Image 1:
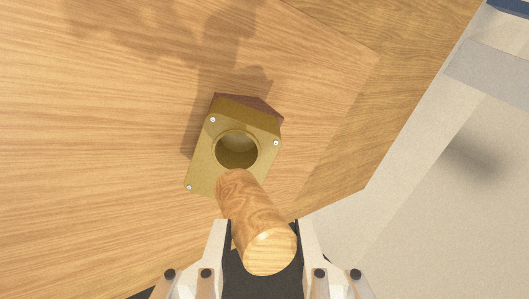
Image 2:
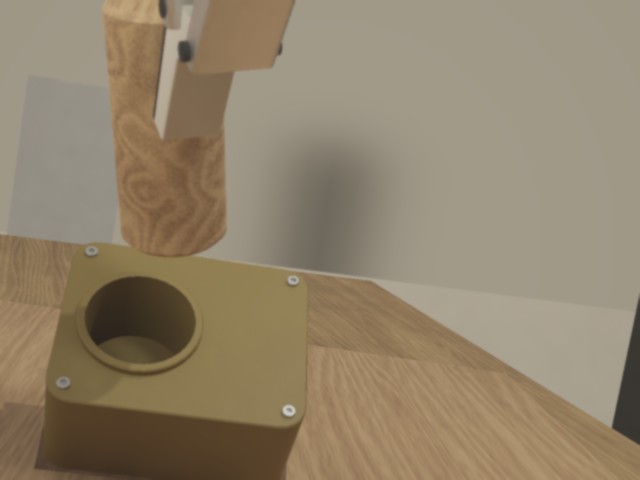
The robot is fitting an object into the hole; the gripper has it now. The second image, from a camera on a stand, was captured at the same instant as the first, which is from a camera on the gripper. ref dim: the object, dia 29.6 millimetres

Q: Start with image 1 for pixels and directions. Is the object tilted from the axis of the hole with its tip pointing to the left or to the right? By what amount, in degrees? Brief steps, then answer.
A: Tip at (234, 186)
50 mm back along its center line: (260, 232)
If it were straight, that would be at (226, 240)
The difference has a component of 32.2 px to the right
At about 1.87 px/mm, that's 32.2 / 1.87 = 17.2 mm
Its back end leans asin(17.2 / 50) = 20° that way, so its tip points to the left
Final answer: left, 20°
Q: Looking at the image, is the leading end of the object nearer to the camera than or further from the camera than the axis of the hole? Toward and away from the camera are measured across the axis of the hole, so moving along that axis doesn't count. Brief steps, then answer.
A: Image 1: tip at (234, 186), hole at (236, 152)
Image 2: tip at (174, 234), hole at (140, 318)
Let g be the gap along the axis, d the offset away from image 1's camera, and s the offset to the right in image 1
s ≈ 2.4 mm
In image 1 it looks 23.0 mm out along the axis: 0.48 g + 0.88 d - 0.01 s = 23.0
In image 2 it looks 6.0 mm across the axis (right is positive): 0.98 d - 0.2 s = 6.0
Solving: g = 35.8 mm, d = 6.6 mm
Final answer: further
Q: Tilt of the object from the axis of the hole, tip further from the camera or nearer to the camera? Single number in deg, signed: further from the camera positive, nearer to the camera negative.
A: 7
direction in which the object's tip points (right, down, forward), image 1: [-0.36, -0.41, 0.84]
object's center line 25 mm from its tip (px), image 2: (170, 153)
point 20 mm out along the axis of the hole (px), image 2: (146, 277)
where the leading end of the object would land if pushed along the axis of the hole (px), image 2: (161, 311)
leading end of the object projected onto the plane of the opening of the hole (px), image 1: (238, 160)
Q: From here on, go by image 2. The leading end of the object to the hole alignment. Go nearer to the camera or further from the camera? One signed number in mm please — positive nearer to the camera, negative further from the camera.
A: 3.8
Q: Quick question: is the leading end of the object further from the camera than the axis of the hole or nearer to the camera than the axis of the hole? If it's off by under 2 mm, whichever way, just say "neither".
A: further
